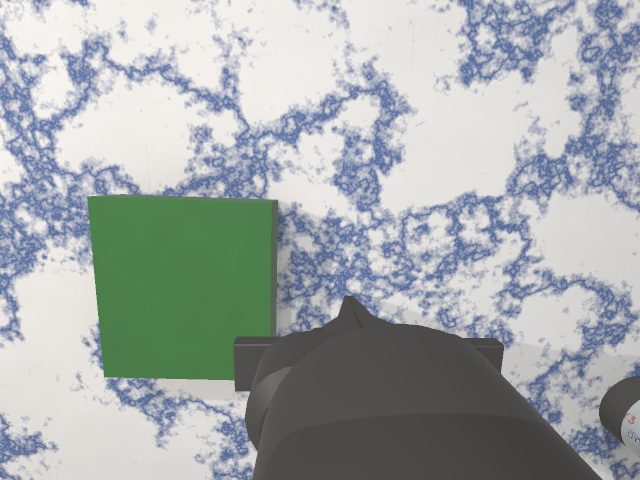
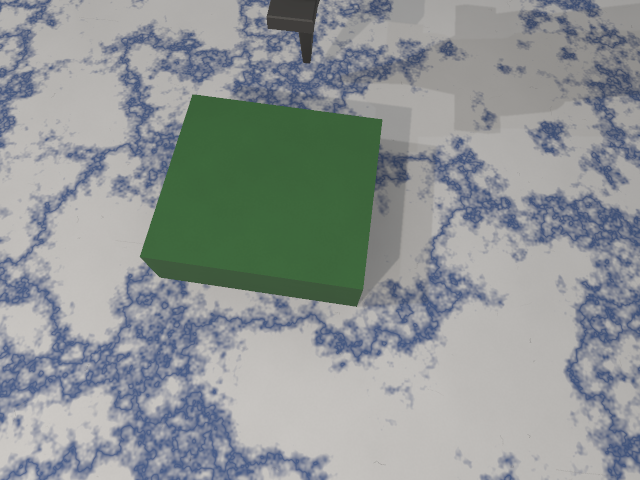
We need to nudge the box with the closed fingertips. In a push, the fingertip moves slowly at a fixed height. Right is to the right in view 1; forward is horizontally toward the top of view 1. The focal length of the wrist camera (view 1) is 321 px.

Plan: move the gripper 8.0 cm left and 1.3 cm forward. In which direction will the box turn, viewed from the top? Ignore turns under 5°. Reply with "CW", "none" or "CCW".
CCW
